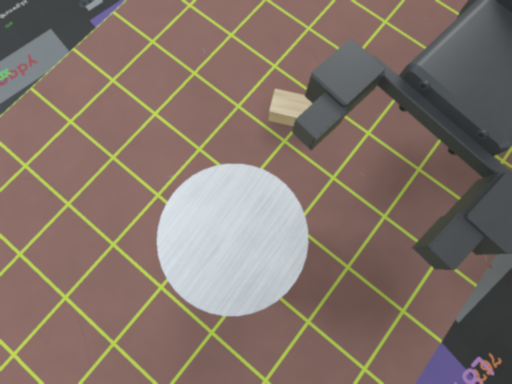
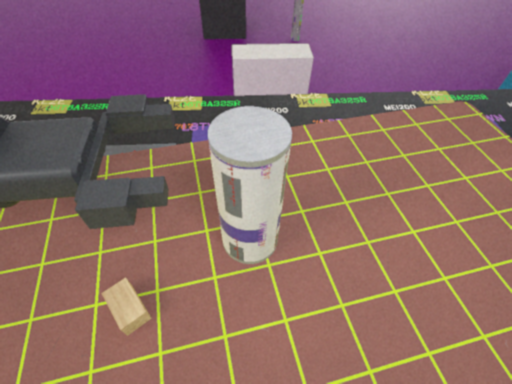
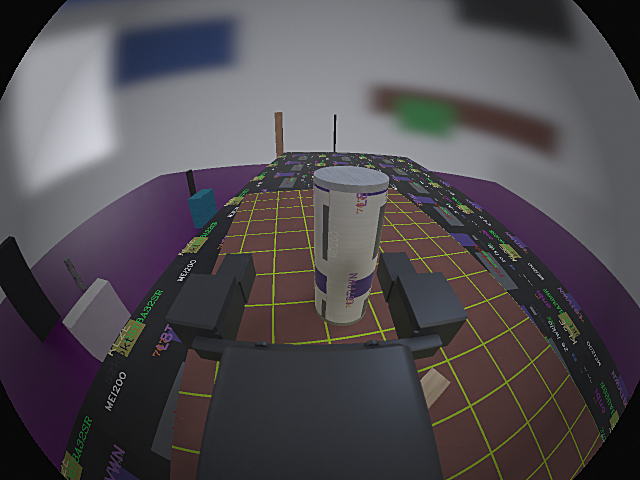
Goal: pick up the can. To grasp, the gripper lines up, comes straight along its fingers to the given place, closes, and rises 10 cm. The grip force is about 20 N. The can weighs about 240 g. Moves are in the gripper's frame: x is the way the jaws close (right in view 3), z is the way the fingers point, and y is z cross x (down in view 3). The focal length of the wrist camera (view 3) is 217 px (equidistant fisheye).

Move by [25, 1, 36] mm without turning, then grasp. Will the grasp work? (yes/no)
no
